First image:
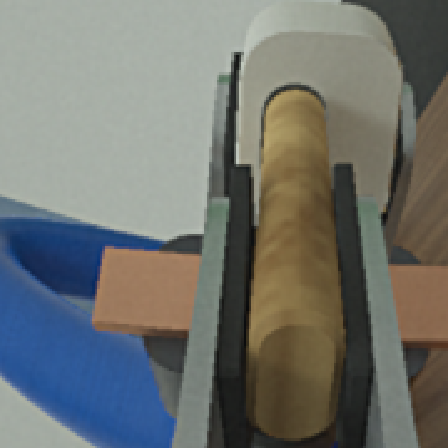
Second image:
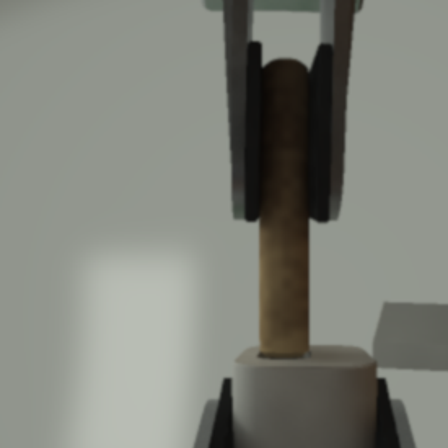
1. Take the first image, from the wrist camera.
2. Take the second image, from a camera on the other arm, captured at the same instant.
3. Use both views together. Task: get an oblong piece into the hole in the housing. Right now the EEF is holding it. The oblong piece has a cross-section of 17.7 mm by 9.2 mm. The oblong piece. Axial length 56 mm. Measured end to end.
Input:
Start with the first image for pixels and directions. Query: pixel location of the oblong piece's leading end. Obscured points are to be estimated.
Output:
(293, 139)

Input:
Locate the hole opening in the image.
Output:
(292, 138)

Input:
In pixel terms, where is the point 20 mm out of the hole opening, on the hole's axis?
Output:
(293, 200)

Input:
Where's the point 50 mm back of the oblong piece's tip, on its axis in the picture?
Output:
(294, 345)

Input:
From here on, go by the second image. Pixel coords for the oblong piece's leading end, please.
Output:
(285, 353)

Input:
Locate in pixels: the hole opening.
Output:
(284, 353)

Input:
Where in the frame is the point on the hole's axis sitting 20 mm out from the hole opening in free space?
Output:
(284, 249)

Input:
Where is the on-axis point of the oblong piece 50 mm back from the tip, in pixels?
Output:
(285, 101)

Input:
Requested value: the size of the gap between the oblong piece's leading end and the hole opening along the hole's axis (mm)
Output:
0.2 mm

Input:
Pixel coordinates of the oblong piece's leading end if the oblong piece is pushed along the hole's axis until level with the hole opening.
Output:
(285, 353)

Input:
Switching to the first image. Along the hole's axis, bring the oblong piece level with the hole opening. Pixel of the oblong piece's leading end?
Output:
(293, 138)

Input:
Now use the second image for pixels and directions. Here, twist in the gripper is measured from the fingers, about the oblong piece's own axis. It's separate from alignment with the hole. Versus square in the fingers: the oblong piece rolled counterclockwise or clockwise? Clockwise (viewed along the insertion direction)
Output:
Clockwise

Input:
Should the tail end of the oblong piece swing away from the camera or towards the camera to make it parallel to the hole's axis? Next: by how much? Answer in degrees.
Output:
0 degrees

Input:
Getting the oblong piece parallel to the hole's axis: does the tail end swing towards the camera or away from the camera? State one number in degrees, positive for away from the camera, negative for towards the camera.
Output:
0

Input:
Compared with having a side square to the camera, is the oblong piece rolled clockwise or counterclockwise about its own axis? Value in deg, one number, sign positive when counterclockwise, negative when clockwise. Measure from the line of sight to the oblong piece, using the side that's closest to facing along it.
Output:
-2

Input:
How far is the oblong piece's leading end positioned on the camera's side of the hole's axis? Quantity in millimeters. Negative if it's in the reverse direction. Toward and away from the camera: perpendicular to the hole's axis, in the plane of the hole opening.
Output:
0.1
